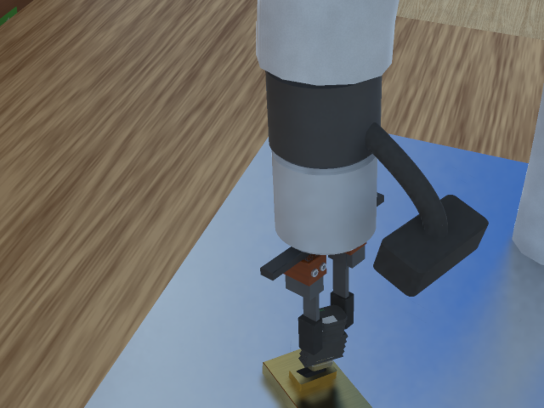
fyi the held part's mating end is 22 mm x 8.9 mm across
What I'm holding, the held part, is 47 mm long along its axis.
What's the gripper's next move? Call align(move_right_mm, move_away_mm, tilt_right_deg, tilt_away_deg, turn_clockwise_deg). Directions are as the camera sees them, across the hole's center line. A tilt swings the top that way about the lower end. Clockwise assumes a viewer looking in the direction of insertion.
align(-3.9, -1.5, -4, -1, -2)
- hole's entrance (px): [313, 370]
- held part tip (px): [319, 364]
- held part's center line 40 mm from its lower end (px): [328, 321]
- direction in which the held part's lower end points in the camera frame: [-0.12, 0.81, 0.57]
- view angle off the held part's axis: 46.3°
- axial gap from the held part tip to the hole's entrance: 0.0044 m
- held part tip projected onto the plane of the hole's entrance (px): [319, 369]
